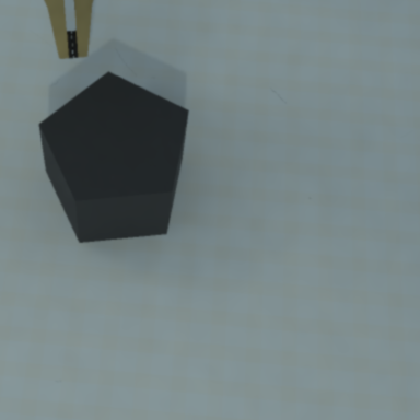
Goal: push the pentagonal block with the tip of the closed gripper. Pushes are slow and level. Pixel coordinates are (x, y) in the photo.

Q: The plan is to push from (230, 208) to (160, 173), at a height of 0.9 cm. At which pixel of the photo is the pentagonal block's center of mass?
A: (116, 162)

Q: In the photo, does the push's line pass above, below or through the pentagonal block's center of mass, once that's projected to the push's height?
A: Above it

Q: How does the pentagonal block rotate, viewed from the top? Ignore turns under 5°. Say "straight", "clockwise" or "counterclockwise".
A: counterclockwise
